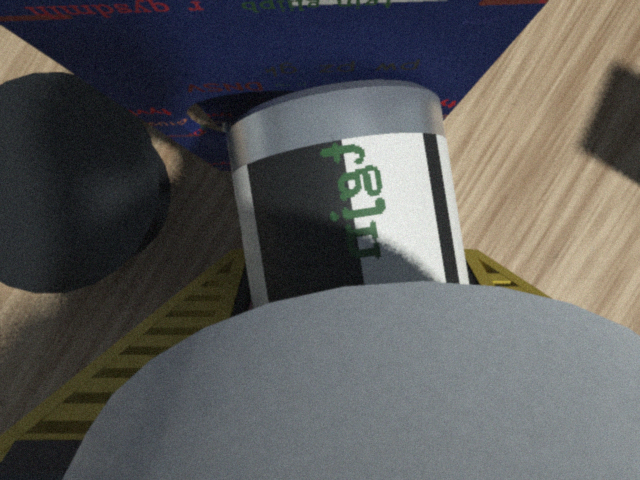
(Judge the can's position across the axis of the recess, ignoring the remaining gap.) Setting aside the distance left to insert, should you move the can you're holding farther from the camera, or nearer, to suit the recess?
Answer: Farther

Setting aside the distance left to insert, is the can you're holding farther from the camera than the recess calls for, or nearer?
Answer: Nearer

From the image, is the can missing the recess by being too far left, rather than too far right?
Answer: No

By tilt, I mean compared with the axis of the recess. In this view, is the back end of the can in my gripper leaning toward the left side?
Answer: No
